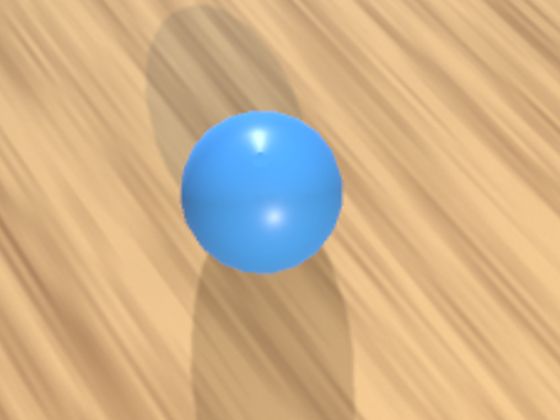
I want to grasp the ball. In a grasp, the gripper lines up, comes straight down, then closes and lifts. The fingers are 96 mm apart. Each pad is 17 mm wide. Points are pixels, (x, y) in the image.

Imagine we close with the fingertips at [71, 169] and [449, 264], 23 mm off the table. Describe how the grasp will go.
It's held firmly, and lifts cleanly.
